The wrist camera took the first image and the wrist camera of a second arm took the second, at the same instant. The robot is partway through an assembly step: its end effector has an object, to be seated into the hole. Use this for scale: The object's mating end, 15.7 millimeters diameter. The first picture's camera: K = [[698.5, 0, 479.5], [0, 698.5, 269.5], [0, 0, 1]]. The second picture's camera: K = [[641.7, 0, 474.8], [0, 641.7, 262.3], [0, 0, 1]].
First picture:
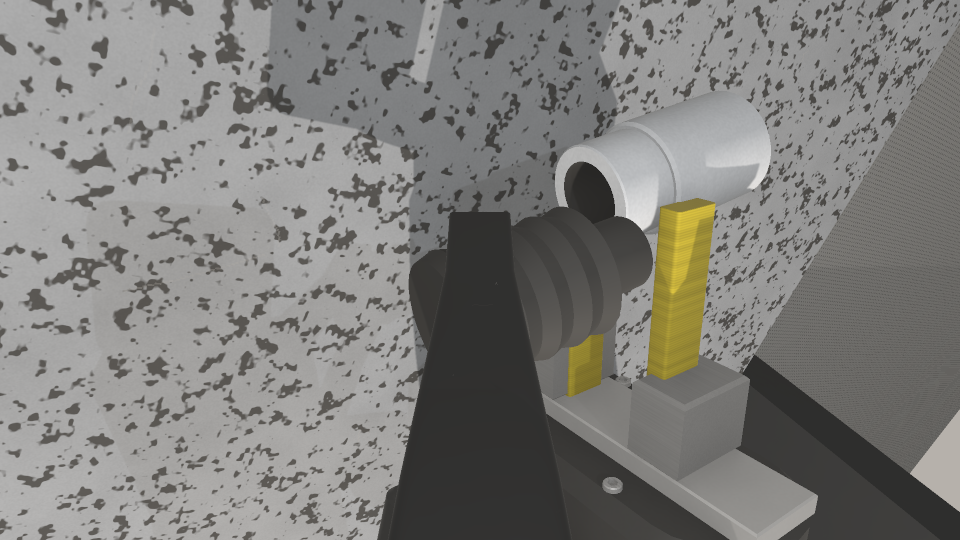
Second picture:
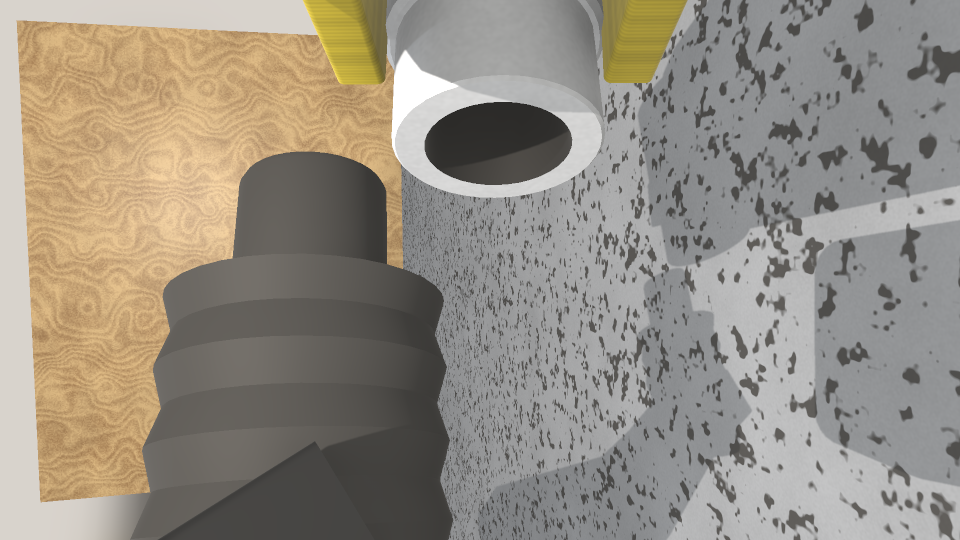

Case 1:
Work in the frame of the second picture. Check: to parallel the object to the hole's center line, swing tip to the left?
no
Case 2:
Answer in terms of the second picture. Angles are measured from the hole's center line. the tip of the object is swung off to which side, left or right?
left
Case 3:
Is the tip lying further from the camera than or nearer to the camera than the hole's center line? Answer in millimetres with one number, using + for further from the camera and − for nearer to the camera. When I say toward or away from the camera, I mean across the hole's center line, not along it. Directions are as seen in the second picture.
-1.9
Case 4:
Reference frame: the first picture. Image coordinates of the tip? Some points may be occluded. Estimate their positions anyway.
(627, 250)
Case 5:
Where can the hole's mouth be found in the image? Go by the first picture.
(588, 198)
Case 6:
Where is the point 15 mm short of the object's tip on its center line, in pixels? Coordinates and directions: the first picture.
(571, 273)
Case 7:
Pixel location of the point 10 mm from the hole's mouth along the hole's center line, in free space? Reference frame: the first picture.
(555, 211)
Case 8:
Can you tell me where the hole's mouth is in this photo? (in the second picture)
(498, 147)
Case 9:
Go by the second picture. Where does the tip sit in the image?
(315, 187)
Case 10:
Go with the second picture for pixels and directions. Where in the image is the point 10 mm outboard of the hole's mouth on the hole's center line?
(500, 221)
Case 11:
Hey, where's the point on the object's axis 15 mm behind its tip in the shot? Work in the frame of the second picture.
(309, 317)
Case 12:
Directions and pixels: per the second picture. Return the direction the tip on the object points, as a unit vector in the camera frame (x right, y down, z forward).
[-0.06, -0.92, 0.38]
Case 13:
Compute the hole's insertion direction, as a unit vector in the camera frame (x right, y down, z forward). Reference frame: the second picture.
[-0.02, -0.92, 0.39]
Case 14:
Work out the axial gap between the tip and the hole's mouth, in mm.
7.6
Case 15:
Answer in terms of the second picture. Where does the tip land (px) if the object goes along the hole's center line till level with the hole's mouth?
(320, 130)
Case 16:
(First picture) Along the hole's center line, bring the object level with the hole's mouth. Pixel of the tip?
(653, 238)
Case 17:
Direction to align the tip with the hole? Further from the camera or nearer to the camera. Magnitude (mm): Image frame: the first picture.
15.4 mm further
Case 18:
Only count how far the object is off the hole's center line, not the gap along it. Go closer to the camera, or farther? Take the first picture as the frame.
Farther.
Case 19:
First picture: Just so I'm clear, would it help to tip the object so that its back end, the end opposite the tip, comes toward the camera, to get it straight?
Yes
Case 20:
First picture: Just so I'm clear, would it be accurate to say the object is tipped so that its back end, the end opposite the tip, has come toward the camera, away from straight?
No
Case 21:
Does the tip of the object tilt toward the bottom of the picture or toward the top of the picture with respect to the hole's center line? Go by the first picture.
down
